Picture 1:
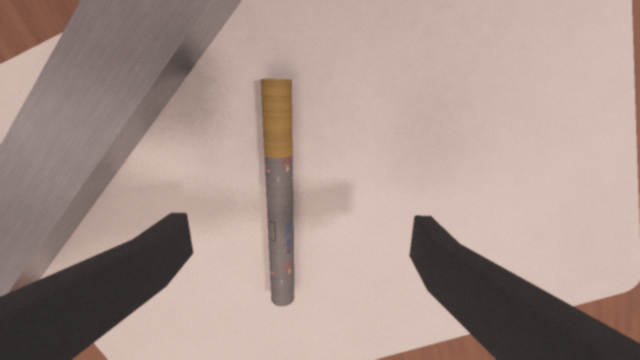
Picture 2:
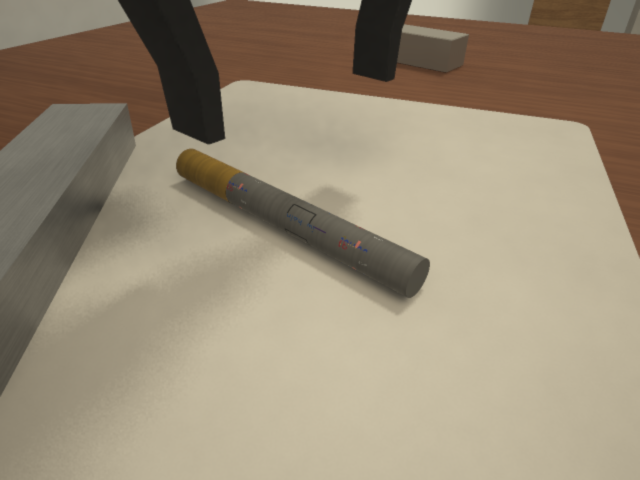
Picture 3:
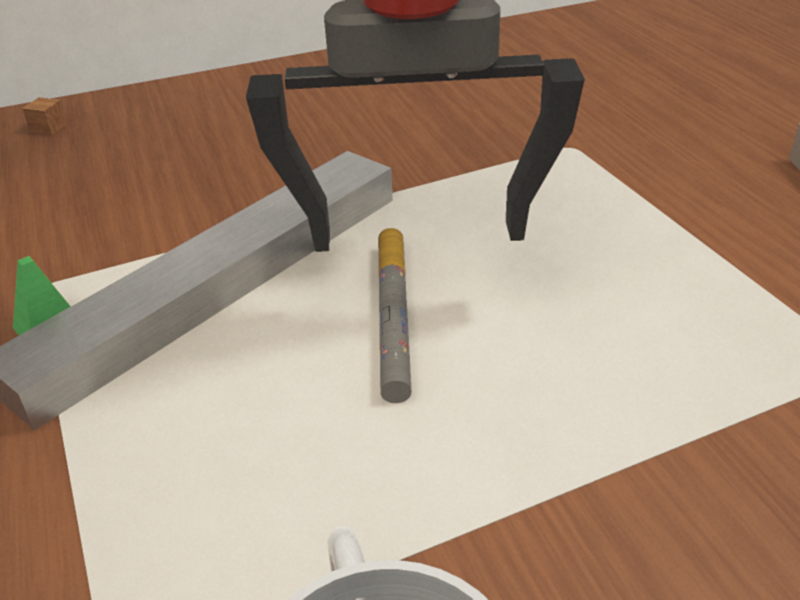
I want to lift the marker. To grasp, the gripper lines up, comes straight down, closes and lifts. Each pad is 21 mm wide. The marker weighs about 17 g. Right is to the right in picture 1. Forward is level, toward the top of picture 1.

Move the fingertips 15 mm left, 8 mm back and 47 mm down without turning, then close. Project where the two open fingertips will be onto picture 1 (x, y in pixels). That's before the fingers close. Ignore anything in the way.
(203, 207) and (361, 209)

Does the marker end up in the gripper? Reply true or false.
true

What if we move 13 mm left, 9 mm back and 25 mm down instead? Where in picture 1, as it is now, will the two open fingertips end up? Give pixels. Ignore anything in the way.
(191, 225) and (371, 227)

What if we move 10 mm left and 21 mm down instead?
(191, 213) and (379, 215)
